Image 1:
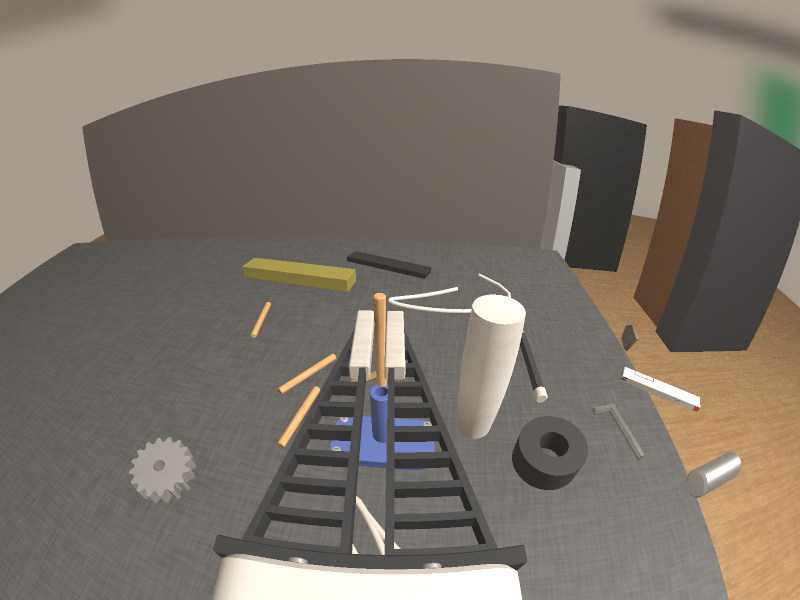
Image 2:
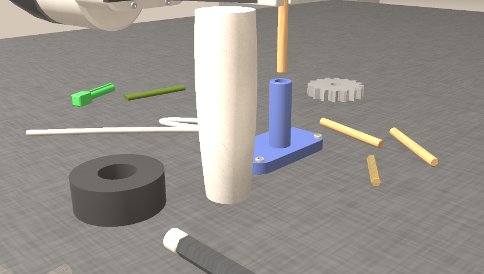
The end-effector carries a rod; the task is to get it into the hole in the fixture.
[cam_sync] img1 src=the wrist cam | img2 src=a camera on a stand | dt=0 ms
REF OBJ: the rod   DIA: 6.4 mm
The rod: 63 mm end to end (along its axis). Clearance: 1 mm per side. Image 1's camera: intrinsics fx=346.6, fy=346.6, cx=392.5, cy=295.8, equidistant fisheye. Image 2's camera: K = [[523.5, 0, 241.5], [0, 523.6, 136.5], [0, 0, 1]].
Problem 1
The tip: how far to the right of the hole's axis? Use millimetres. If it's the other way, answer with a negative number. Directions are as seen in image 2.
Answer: 0.4
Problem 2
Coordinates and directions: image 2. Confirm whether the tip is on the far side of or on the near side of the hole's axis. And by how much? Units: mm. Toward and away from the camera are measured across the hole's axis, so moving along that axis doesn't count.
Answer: Near side, 0.7 mm
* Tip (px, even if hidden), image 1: [381, 384]
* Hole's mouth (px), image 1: [381, 391]
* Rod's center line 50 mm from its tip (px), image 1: [380, 316]
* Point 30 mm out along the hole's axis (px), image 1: [380, 354]
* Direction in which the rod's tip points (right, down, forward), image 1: [0.00, 0.86, 0.51]
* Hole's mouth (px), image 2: [280, 80]
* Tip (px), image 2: [281, 72]
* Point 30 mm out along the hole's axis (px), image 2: [281, 35]
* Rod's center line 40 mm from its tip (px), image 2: [283, 10]
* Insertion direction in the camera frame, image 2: [0.01, 0.94, 0.34]
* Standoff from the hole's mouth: 5.8 mm
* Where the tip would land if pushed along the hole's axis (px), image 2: [281, 81]
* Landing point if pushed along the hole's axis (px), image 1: [382, 390]
